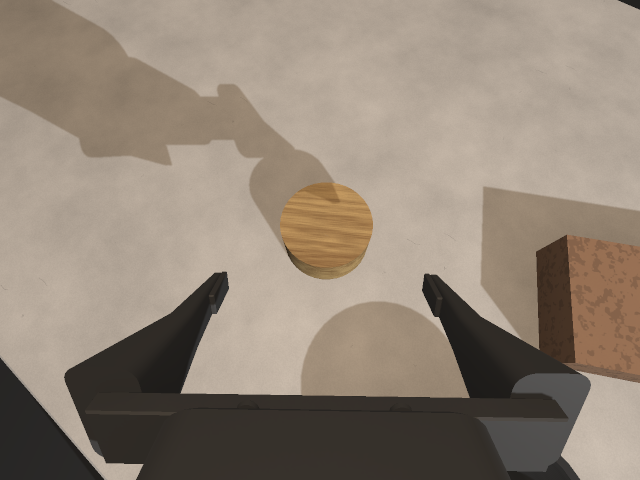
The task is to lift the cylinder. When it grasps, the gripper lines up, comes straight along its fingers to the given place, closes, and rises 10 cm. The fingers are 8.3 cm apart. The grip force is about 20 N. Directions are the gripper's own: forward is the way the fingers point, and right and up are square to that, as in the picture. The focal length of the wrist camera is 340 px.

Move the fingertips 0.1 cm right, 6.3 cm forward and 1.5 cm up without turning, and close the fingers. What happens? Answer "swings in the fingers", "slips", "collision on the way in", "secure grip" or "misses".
misses

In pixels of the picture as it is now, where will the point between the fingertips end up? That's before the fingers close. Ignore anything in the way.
[327, 202]

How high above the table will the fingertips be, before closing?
3.3 cm

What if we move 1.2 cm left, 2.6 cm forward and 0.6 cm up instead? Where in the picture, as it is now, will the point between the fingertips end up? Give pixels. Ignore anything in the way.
[300, 242]

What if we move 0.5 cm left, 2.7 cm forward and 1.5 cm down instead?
[315, 278]

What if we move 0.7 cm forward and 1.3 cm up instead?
[325, 247]

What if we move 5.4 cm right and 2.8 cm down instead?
[443, 335]
